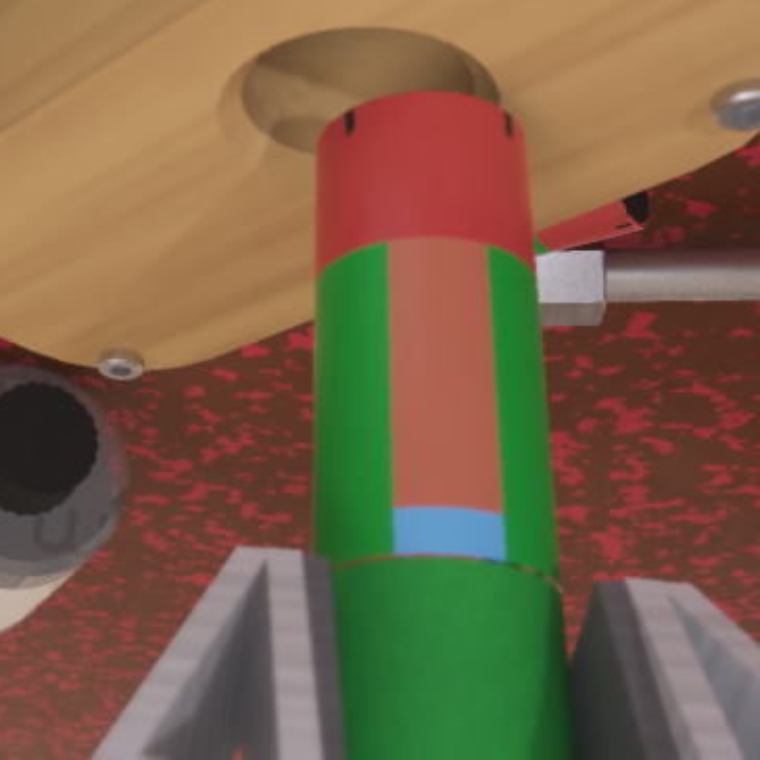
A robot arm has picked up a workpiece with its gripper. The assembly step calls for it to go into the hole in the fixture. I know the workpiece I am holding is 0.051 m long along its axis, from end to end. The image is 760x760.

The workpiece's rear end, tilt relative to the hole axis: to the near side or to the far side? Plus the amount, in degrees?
0 deg
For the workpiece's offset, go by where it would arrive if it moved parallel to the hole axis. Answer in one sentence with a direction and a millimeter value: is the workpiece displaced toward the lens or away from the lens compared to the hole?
It is displaced 2.0 mm away from the lens.
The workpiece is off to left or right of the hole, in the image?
Right
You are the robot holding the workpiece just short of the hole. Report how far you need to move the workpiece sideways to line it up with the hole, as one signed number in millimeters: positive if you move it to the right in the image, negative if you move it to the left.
-4.2 mm
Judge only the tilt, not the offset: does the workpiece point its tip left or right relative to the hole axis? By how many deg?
0 deg
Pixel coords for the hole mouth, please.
(356, 114)
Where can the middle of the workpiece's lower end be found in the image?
(418, 147)
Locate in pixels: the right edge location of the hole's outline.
(475, 109)
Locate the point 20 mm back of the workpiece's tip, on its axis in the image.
(428, 409)
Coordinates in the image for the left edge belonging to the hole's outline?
(241, 119)
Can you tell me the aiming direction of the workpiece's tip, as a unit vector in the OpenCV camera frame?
[0.10, -0.87, 0.49]
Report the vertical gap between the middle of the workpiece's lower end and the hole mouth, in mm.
1.7
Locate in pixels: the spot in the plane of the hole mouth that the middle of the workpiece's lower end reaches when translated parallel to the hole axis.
(418, 128)
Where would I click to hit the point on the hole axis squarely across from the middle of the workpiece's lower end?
(356, 133)
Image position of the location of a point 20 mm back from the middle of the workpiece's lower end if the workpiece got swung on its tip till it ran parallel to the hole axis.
(428, 409)
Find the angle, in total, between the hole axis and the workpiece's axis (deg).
0
